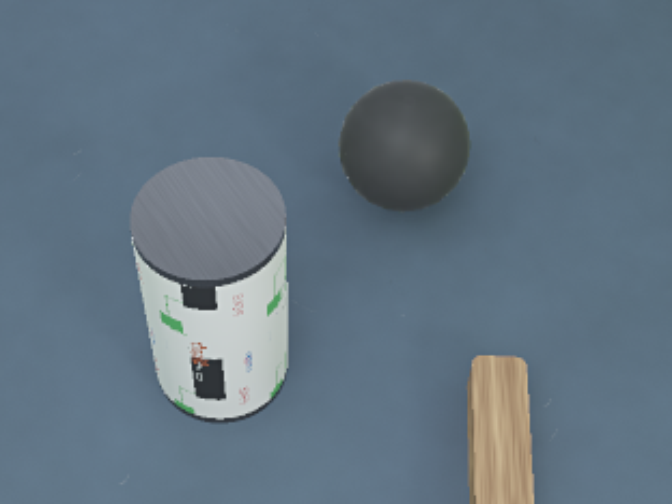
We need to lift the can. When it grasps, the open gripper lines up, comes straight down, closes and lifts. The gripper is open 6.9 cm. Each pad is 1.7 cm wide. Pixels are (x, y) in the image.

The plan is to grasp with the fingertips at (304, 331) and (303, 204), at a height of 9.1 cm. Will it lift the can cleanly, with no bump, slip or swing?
No
